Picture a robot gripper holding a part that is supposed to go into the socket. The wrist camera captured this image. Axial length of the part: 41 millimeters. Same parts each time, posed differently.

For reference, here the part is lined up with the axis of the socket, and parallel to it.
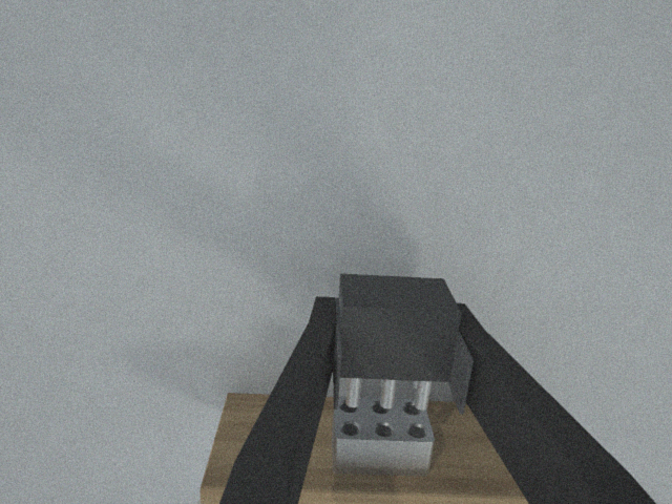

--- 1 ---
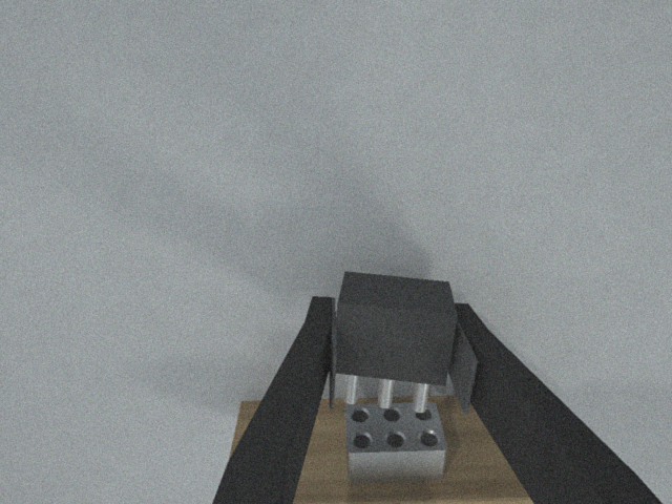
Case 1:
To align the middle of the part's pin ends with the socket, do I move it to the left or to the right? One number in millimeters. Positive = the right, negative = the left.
+3.6
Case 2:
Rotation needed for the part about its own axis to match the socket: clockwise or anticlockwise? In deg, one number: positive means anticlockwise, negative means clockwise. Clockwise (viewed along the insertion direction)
+7.2
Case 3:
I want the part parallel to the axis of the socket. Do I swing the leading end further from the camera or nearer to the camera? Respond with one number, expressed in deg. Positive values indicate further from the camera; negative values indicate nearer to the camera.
+6.2
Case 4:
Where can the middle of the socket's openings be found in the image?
[393, 426]

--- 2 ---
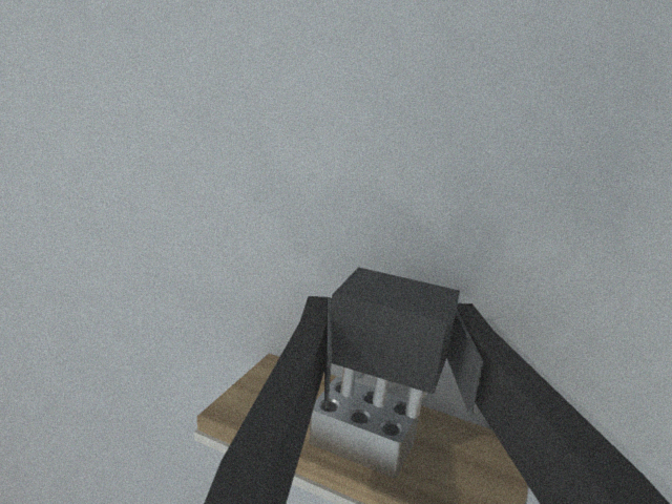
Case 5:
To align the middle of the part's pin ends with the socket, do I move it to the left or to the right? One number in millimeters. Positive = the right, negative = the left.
-5.9
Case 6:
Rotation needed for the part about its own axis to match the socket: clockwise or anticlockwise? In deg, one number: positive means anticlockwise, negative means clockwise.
-3.8
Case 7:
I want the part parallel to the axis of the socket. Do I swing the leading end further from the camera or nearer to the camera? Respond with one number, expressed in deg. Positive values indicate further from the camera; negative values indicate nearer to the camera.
-0.2
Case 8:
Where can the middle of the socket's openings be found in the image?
[366, 406]

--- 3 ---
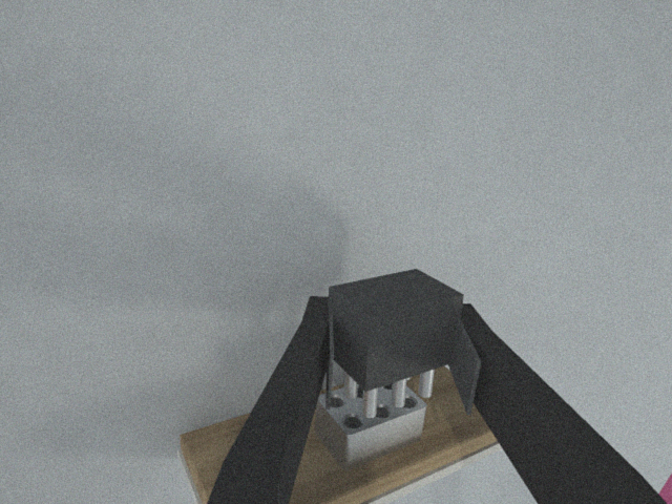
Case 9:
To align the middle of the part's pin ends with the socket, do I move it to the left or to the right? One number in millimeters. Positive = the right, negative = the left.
-5.5
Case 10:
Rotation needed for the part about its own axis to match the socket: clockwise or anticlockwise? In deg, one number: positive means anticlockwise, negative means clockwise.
+0.9
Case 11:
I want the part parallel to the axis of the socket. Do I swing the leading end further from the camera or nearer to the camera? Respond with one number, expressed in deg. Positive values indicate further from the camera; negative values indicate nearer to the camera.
+1.2
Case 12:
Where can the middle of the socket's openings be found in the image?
[371, 401]

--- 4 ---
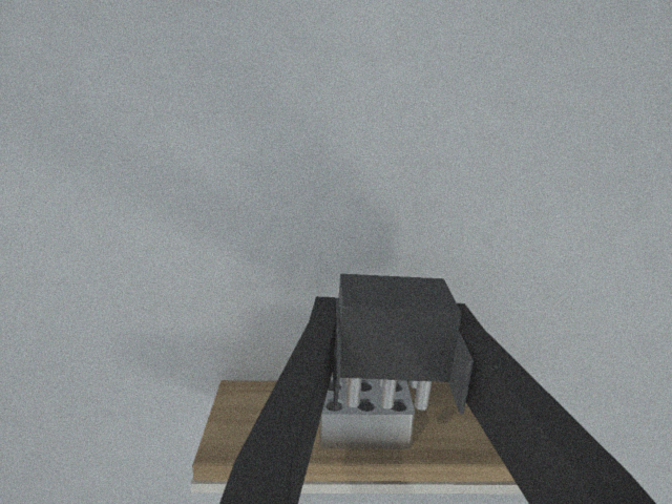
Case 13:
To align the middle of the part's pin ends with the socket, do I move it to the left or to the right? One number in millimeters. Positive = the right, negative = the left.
-7.3
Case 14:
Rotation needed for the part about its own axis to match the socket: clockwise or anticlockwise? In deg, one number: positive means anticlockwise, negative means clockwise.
0.0
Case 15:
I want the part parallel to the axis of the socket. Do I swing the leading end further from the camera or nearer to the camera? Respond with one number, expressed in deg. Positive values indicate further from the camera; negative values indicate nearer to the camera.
-1.0
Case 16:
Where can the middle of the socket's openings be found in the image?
[365, 395]

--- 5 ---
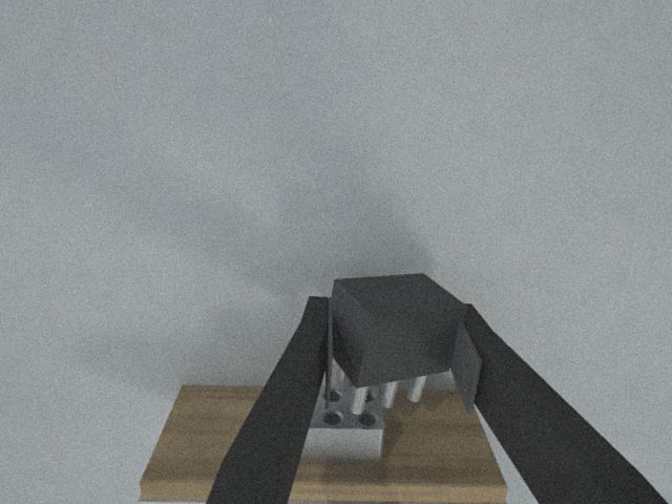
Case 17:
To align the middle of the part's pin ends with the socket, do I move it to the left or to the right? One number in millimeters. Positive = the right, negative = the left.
-15.7
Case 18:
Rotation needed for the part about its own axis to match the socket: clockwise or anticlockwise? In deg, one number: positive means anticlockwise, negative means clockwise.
-25.3
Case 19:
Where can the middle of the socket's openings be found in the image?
[332, 405]
